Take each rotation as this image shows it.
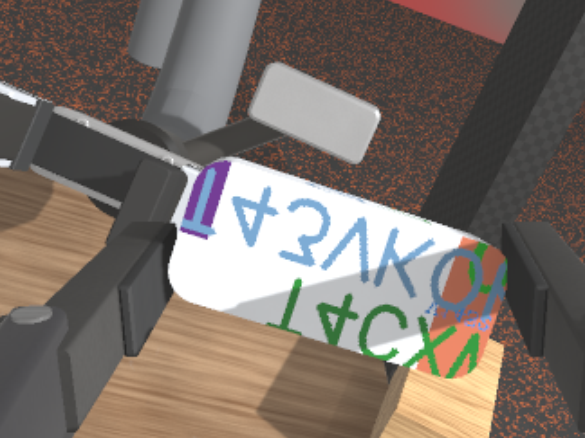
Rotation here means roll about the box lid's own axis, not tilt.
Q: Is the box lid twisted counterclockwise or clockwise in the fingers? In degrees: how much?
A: 19 deg clockwise
